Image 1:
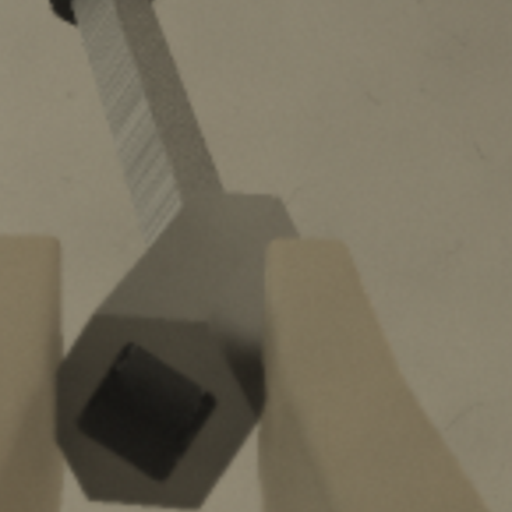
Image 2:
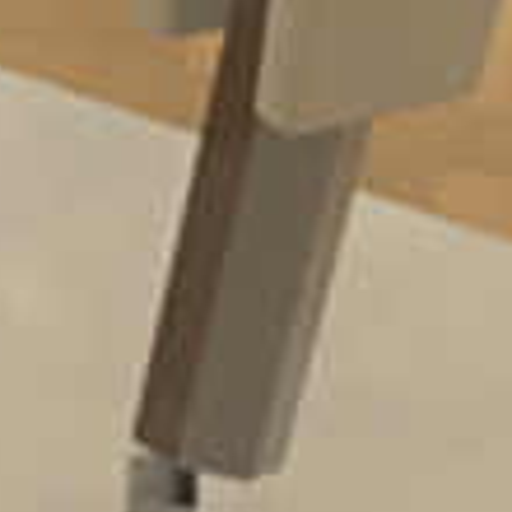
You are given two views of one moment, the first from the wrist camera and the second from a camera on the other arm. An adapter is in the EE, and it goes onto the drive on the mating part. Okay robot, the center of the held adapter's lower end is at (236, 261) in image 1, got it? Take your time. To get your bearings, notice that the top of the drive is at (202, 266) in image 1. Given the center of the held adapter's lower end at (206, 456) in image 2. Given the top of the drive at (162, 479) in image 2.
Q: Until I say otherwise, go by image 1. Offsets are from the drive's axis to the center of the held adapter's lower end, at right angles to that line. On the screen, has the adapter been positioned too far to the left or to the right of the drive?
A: It has been positioned too far to the right.
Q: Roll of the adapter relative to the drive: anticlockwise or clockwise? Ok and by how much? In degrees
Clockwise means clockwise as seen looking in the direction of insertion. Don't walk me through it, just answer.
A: Anticlockwise, 1°
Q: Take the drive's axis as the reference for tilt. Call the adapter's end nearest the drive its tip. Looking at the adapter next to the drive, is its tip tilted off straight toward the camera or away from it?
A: Its tip is tilted off away from the camera.
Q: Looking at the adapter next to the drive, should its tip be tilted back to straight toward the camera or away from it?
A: Its tip should be tilted back toward the camera.
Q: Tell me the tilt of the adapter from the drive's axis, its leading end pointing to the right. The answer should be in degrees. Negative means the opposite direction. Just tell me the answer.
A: +11
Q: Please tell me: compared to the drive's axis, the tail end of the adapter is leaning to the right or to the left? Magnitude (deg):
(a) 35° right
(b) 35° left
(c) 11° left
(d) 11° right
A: c
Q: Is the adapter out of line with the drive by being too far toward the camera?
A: Yes
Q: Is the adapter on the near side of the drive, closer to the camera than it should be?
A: Yes
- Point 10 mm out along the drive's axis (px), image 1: (226, 336)
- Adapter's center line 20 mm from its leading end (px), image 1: (202, 316)
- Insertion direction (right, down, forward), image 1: [-0.19, -0.56, 0.81]
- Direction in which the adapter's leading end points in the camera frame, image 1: [0.16, -0.18, 0.97]
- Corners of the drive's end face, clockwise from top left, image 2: (127, 452), (197, 455), (197, 507), (126, 504)
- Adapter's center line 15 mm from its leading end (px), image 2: (247, 289)
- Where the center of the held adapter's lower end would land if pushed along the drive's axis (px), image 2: (202, 484)
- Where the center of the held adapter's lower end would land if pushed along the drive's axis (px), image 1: (227, 237)
